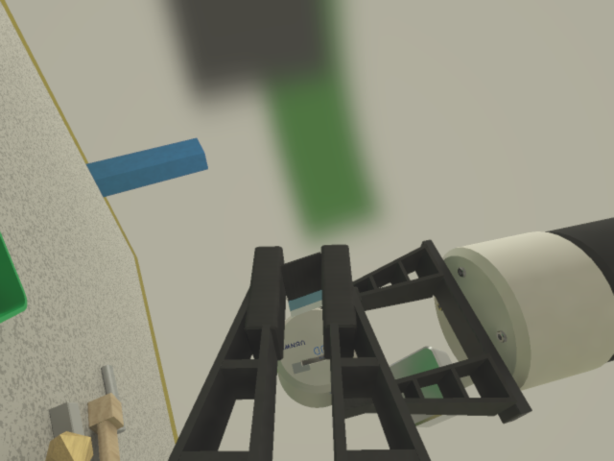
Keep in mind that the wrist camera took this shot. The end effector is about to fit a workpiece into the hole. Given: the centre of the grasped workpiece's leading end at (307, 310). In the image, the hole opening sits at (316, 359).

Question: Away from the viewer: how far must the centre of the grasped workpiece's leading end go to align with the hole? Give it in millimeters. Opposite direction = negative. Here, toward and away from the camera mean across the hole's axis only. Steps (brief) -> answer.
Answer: Leading end at (307, 310), hole at (316, 359)
Gap along the axis ≈ 46.4 mm
Pushed straight in, it lands at (309, 360)
Its miss has a component of 1.3 px toward the viewer
Scale that way ≈ 2.37 px/mm
Offset = 1.3 / 2.37 = 0.5 mm
So: 0.5
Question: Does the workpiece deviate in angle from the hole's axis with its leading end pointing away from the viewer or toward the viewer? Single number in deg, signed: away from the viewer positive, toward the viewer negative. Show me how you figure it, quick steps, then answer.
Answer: If it were straight, the workpiece would be seen about 27° from end-on
It's seen about 28° from end-on
Its back end leans 28 - 27 = 1° away from the viewer, so its leading end points toward the viewer
So: -1
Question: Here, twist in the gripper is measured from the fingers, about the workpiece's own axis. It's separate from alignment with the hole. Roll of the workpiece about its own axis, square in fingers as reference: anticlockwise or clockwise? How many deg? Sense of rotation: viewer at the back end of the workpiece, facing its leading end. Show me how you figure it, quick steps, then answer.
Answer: Across its leading end, its midline runs from (291, 316) to (323, 304)
Square in the fingers, that would run from (290, 310) to (324, 309)
So it's rolled about 20° anticlockwise
So: 20 deg anticlockwise
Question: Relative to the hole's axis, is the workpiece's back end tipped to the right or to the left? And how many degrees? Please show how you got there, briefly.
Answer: Leading end at (307, 310)
20 mm back along its center line: (302, 275)
If it were straight, that would be at (306, 277)
The difference has a component of 3.3 px to the left
At about 3.55 px/mm, that's 3.3 / 3.55 = 0.9 mm
Its back end leans asin(0.9 / 20) = 3° that way, so its leading end points to the right
So: 3 deg left
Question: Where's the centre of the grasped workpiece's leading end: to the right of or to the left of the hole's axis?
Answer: Left
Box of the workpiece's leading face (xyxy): [290, 302, 324, 317]
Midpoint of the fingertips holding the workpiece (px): (302, 264)
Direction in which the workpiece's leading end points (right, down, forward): [0.07, 0.65, 0.76]
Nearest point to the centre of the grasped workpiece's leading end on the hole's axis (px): (316, 308)
